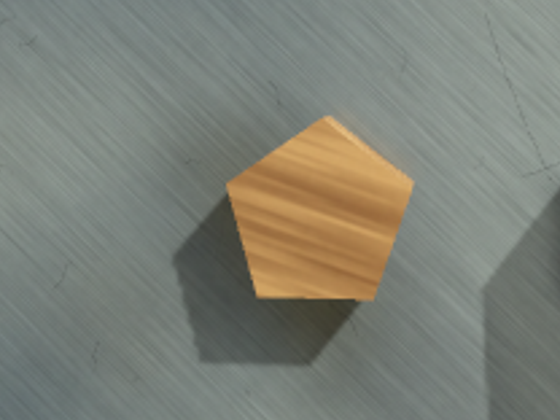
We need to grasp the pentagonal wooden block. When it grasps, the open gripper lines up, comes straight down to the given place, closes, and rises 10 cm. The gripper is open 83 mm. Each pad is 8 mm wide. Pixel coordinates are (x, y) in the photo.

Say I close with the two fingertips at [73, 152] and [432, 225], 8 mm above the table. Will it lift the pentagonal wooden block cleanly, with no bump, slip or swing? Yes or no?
Yes
